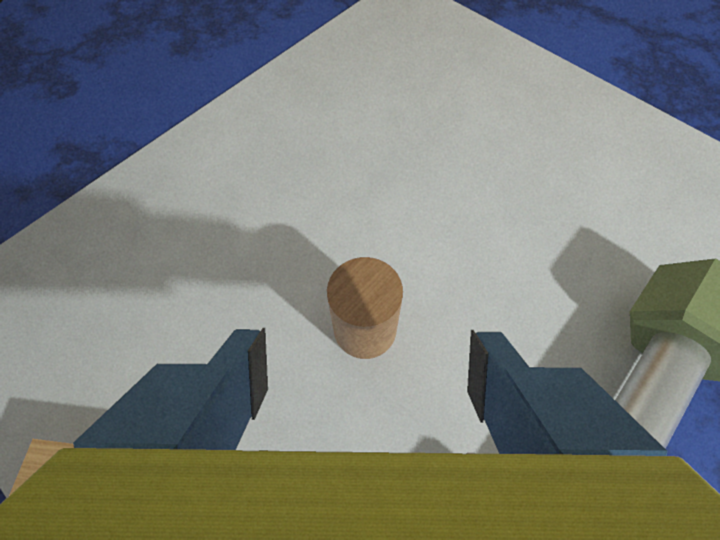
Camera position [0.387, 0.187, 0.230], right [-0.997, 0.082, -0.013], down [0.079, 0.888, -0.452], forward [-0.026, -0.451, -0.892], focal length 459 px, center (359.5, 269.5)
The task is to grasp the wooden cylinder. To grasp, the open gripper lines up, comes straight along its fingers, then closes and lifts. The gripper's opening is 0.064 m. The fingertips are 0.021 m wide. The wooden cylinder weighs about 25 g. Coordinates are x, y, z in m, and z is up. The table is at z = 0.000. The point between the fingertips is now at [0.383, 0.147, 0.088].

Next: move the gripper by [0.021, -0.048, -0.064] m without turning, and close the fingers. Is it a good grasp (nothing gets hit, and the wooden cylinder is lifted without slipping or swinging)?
No.

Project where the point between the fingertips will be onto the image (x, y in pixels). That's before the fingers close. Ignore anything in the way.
[314, 303]

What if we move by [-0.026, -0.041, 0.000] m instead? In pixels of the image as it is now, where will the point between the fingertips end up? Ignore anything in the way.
[429, 242]

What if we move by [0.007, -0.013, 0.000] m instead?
[343, 322]
